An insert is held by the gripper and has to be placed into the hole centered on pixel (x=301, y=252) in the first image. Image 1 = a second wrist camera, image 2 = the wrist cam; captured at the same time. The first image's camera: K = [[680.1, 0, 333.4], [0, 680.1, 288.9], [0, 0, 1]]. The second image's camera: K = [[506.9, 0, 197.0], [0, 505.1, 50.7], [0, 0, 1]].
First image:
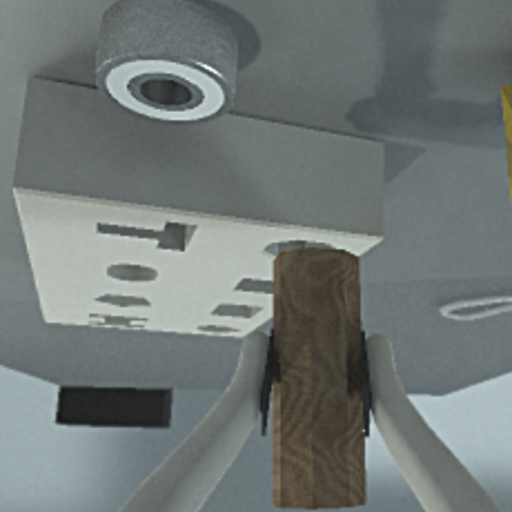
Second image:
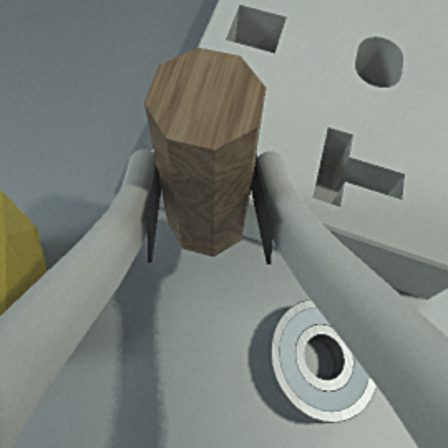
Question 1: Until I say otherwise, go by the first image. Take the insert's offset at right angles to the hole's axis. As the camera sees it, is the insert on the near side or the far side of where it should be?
the near side
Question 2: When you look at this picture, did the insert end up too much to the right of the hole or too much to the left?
right
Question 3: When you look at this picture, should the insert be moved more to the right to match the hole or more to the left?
left
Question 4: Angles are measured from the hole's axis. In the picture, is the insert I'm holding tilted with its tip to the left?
Yes
